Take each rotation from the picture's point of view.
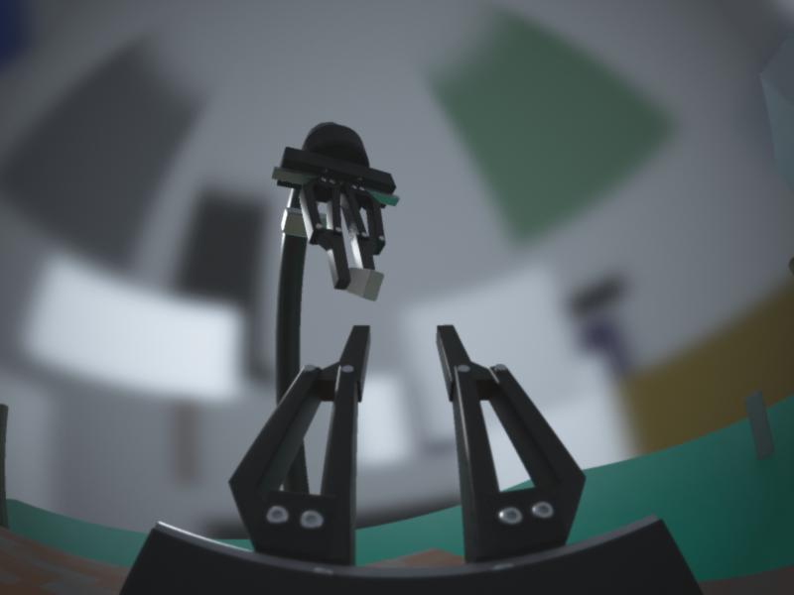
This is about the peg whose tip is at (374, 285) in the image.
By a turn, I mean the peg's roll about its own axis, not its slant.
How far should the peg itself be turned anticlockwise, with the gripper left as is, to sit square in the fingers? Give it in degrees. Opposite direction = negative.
10

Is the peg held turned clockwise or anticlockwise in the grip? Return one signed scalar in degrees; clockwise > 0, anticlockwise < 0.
10
